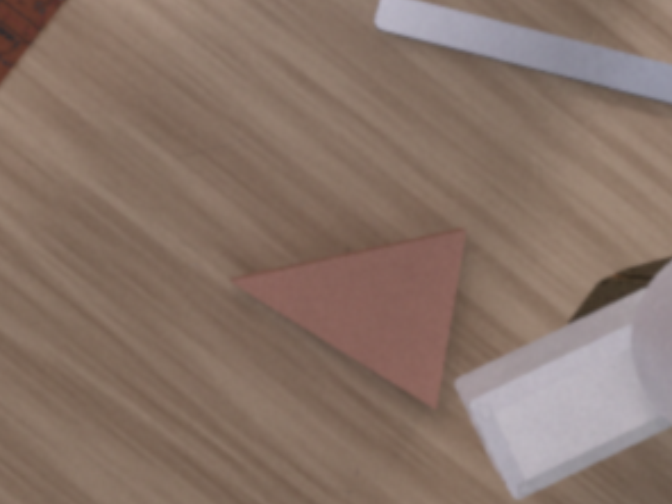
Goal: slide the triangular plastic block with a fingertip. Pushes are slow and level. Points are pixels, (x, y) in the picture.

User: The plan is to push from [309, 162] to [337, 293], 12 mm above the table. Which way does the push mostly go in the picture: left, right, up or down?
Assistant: down

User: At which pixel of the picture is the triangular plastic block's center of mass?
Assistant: [376, 304]

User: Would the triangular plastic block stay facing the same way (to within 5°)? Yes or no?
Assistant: No
